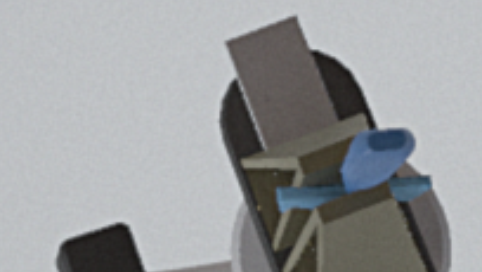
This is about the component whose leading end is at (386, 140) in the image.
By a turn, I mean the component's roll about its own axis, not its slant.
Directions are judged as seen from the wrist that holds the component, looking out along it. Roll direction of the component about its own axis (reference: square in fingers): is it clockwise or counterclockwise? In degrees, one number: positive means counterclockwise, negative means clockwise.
+16
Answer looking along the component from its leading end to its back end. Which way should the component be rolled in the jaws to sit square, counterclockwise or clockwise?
counterclockwise
